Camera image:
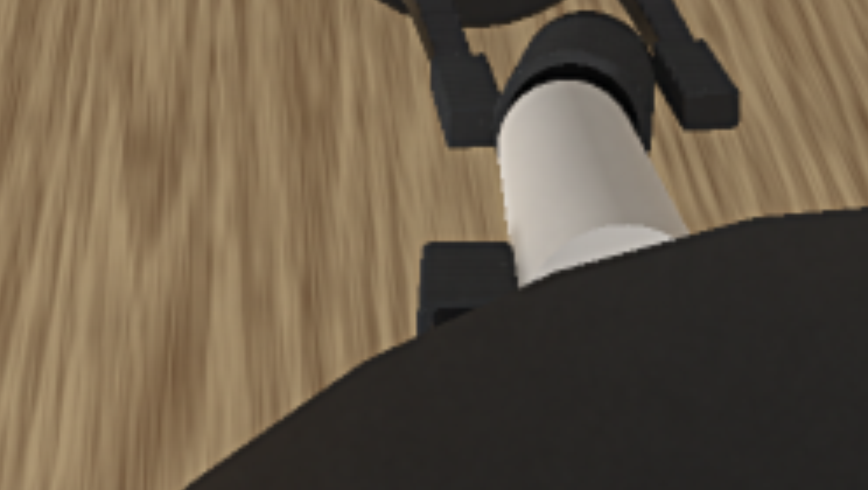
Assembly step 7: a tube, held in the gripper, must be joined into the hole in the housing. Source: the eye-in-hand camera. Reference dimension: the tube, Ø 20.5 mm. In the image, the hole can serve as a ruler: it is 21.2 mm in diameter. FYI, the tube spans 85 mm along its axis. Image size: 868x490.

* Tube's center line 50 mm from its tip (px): x=593, y=233
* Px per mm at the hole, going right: 6.4
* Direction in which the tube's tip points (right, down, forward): [-0.02, -0.01, 1.00]
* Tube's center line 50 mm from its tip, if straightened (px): x=538, y=236
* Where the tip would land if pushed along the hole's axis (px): x=570, y=131
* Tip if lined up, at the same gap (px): x=567, y=146
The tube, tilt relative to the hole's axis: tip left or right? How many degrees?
Left, 8°
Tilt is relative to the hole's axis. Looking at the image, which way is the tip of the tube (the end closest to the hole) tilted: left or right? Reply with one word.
left
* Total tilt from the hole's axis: 8°
